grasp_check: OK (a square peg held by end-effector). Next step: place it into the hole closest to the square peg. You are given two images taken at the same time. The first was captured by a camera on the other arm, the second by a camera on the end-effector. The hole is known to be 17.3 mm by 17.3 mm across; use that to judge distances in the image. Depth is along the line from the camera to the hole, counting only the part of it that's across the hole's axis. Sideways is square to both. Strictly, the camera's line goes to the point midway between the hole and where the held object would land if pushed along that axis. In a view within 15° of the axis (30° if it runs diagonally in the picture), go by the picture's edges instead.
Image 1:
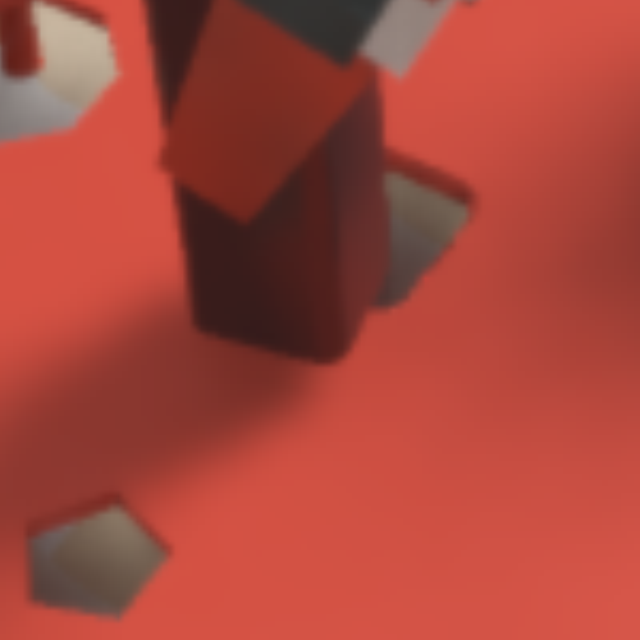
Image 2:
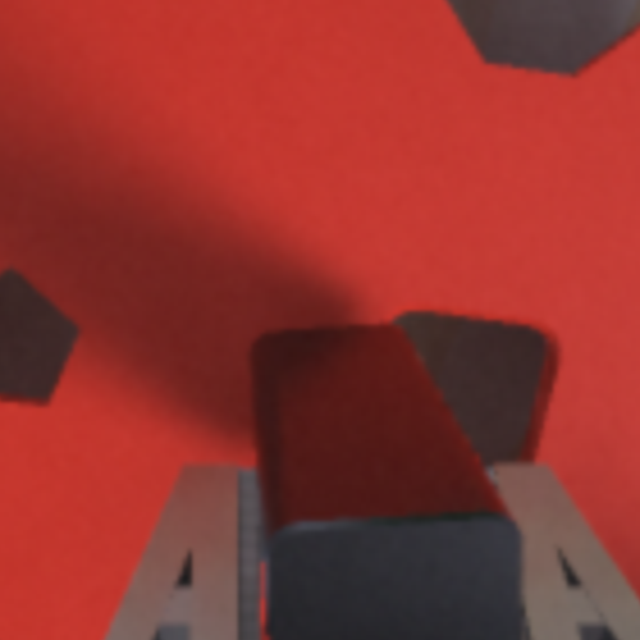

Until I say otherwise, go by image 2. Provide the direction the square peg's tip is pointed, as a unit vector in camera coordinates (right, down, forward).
[0.00, -0.43, 0.90]
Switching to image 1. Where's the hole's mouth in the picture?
(360, 220)
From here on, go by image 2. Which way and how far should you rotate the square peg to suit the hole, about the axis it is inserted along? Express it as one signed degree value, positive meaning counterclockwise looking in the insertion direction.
-12°
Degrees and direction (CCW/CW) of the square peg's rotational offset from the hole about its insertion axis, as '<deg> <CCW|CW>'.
12 CCW
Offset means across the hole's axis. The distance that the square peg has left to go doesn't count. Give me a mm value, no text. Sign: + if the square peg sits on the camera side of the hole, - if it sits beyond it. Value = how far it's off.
6.5
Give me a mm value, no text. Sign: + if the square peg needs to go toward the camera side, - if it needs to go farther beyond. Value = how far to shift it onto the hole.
-6.5
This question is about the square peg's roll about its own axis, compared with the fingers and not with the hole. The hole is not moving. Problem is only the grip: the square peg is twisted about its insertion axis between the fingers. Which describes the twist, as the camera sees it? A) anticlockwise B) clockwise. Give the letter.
A
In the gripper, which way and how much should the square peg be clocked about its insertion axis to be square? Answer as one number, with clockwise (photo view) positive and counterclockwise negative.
4°
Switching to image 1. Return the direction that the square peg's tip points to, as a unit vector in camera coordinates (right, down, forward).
[0.04, 0.51, 0.86]
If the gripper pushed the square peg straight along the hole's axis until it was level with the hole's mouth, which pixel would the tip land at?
(295, 315)
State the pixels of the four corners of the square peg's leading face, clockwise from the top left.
(245, 208), (400, 248), (341, 373), (183, 331)
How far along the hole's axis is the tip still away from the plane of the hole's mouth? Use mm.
3.8 mm
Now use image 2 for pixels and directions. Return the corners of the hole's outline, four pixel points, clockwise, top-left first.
(389, 307), (560, 330), (519, 492), (358, 471)
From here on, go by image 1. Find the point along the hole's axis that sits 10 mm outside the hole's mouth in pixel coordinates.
(355, 149)
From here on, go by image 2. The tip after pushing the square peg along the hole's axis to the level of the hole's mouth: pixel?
(329, 394)
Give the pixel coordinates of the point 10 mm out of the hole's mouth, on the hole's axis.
(474, 432)
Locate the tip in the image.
(332, 405)
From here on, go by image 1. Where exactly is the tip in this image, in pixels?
(292, 289)
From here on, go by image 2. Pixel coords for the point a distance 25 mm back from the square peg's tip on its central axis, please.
(355, 494)
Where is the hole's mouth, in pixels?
(456, 402)
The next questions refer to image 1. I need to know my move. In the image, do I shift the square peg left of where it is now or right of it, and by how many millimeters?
Right of it, 7.1 mm
